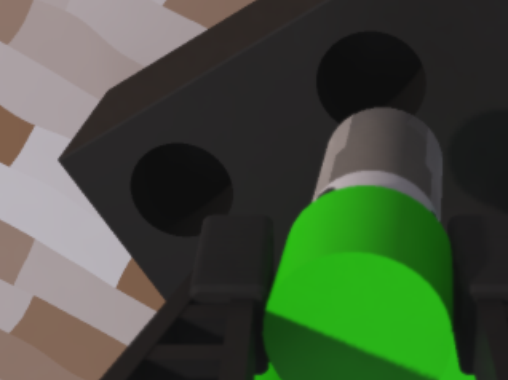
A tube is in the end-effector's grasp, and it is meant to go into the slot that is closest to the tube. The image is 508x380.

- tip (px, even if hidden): (384, 159)
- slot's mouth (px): (370, 83)
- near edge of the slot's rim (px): (377, 31)
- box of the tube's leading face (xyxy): [332, 110, 436, 206]
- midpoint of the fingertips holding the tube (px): (360, 255)
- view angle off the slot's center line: 21°
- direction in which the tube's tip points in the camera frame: [0.11, -0.34, 0.93]
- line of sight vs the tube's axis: 23°
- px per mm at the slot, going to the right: 7.5
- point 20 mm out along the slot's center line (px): (361, 143)
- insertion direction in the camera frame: [0.10, -0.37, 0.92]
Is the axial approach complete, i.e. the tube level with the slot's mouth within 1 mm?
no
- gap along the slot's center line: 17 mm
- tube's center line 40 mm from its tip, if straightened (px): (363, 344)
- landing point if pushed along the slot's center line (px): (390, 105)
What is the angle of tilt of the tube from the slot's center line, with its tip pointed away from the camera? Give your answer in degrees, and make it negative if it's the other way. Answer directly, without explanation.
+2
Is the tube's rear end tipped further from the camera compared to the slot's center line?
no
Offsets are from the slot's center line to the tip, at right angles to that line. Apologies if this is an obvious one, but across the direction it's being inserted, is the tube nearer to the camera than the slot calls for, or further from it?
further
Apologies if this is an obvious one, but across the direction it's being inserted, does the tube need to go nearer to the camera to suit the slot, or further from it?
nearer
